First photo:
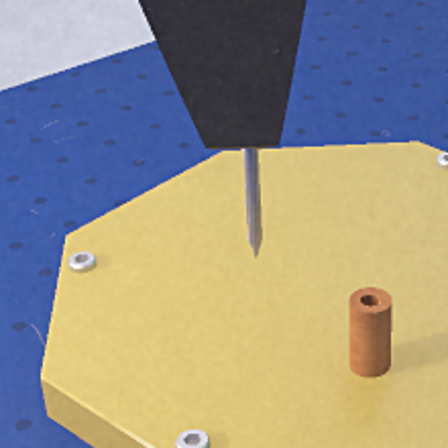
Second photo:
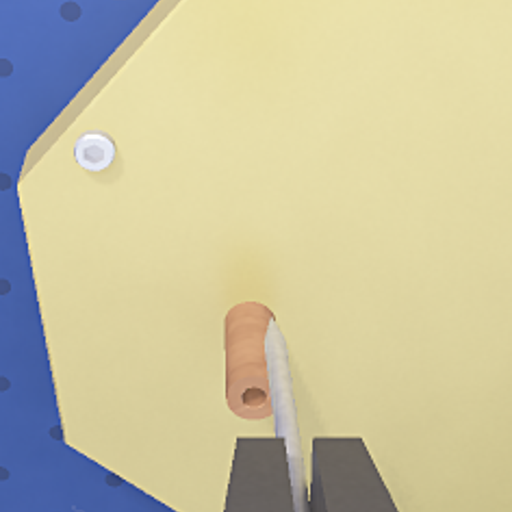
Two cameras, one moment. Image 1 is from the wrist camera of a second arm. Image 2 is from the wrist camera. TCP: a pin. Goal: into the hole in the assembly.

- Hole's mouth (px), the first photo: (370, 299)
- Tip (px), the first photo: (256, 257)
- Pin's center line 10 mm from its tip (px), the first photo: (253, 204)
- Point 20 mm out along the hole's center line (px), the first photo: (371, 196)
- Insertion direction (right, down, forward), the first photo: [0.00, 0.82, 0.57]
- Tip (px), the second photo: (271, 319)
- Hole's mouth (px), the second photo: (254, 398)
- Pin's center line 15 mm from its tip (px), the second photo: (285, 422)
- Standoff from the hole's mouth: 7 mm
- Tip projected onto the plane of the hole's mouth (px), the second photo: (268, 276)
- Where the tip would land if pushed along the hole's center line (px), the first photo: (258, 294)

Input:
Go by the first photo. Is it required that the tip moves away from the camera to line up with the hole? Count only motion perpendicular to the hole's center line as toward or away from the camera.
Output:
No

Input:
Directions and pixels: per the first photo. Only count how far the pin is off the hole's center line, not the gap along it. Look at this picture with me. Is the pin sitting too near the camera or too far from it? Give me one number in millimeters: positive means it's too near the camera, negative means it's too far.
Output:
-2 mm

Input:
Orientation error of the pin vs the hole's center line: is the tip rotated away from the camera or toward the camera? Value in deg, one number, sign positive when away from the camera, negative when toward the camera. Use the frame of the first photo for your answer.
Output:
-2

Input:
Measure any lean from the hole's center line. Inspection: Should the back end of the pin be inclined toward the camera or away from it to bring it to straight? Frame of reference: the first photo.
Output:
The back end should be inclined 2° toward the camera.

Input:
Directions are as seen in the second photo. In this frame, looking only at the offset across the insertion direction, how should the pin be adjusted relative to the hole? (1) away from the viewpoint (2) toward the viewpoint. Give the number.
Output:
1

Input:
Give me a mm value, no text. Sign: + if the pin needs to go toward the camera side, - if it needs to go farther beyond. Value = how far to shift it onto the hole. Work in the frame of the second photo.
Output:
-19
